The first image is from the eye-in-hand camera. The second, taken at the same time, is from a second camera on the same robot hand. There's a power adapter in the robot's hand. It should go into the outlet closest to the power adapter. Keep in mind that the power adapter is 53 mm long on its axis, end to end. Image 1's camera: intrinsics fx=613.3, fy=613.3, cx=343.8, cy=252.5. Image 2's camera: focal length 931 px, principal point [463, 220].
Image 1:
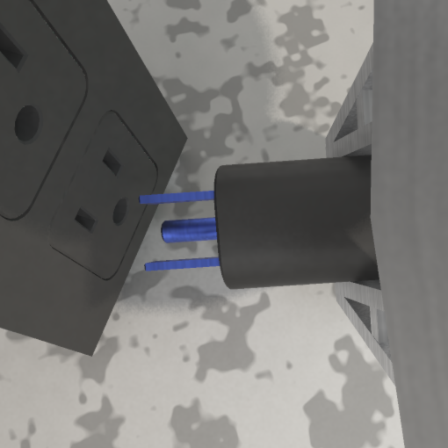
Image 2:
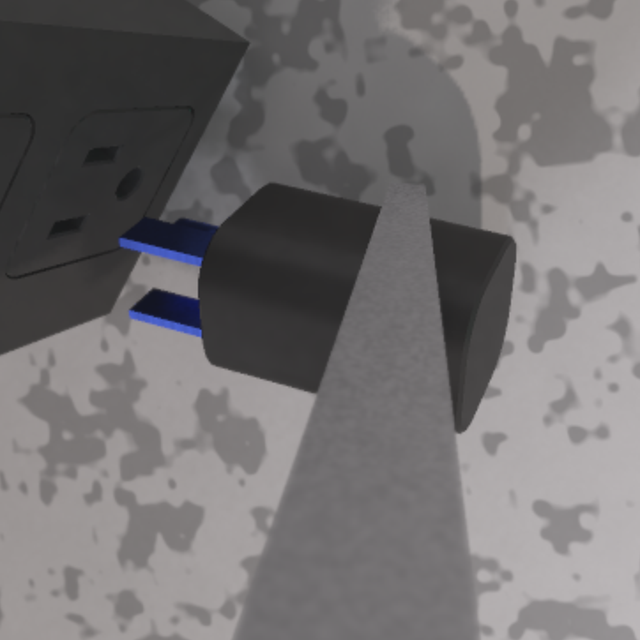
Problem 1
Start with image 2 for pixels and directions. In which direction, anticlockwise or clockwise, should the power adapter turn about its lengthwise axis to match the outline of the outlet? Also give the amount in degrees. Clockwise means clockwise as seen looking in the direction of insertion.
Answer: Clockwise, 20 degrees
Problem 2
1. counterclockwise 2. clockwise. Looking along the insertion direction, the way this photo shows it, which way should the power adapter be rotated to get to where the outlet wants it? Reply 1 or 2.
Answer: 2
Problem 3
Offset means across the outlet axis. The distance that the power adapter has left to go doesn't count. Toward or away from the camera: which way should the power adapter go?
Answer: Toward the camera
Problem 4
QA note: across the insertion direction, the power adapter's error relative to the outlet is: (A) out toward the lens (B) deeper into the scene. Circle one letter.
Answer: B
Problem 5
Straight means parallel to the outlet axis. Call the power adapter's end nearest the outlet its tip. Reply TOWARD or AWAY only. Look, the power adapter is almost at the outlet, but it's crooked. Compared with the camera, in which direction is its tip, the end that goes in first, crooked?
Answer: AWAY
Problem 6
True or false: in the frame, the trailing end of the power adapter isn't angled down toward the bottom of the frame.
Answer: True
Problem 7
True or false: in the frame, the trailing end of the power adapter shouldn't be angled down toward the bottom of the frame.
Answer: False
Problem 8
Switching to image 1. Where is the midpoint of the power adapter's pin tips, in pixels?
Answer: [154, 232]
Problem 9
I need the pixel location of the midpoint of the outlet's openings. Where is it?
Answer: [110, 201]
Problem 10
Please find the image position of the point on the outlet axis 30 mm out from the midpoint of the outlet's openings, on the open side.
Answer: [246, 242]
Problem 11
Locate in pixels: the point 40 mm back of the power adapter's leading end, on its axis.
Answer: [353, 219]
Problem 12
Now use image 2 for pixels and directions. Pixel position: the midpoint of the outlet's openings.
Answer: [107, 188]
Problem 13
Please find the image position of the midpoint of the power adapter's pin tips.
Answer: [155, 249]
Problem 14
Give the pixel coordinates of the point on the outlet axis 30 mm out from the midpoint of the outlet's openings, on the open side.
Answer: [262, 298]
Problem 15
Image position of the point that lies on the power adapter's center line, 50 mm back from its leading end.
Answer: [468, 328]
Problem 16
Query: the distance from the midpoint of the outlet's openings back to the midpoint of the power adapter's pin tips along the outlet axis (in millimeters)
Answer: 11.6 mm
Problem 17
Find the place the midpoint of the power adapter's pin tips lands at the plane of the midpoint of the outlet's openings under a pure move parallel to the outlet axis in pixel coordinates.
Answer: [96, 208]
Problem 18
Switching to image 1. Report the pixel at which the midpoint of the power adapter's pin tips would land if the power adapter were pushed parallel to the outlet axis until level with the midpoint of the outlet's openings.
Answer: [102, 216]
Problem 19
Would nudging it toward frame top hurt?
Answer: No
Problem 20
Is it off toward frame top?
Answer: No
